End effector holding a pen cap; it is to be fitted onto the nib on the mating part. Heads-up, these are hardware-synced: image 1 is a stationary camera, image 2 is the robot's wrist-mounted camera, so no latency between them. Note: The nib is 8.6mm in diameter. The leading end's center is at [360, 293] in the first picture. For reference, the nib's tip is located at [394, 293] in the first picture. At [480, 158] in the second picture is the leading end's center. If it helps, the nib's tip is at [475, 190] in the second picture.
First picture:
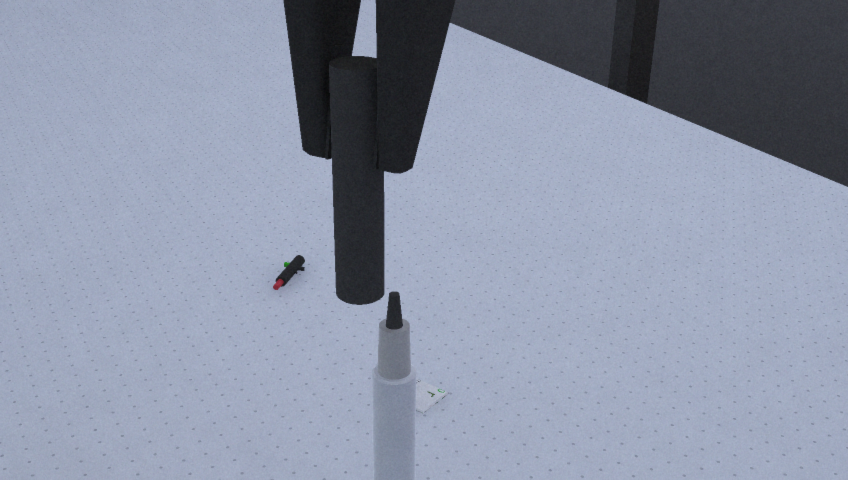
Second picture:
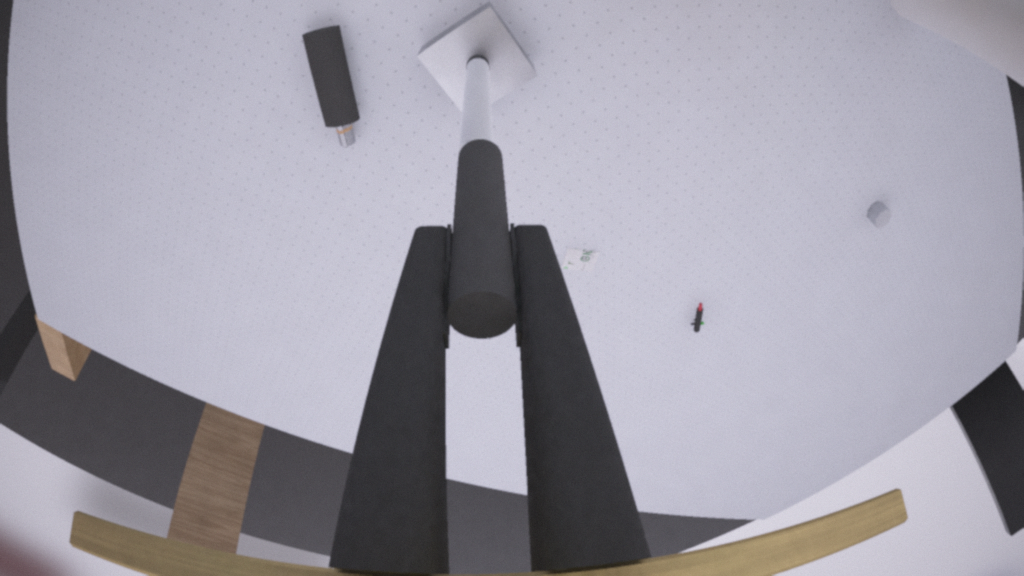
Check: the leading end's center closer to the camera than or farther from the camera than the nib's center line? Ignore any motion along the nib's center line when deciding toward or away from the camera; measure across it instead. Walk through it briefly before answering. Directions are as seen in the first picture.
The first picture: leading end at [360, 293], nib at [394, 293]
The second picture: leading end at [480, 158], nib at [475, 190]
Let g be the gap along the axis, d the offset away from the first picture's camera, and s the offset to the right in the first picture
s ≈ -8.1 mm
In the first picture it looks 0.1 mm out along the axis: 0.87 g + 0.49 d + 0.01 s = 0.1
In the second picture it looks 1.1 mm across the axis (right is positive): 0.53 d - 0.85 s = 1.1
Solving: g = 6.4 mm, d = -10.9 mm
=> closer

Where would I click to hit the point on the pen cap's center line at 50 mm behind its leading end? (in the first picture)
[356, 82]

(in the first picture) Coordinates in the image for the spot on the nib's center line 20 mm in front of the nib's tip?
[394, 219]

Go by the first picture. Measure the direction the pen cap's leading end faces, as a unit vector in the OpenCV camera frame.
[-0.01, 0.90, 0.44]

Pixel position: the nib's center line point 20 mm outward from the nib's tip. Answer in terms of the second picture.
[475, 232]

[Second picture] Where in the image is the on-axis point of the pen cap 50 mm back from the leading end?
[481, 298]

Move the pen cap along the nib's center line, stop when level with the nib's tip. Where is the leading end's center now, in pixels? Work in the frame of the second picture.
[480, 147]

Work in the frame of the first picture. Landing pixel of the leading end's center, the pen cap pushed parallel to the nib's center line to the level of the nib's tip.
[360, 316]
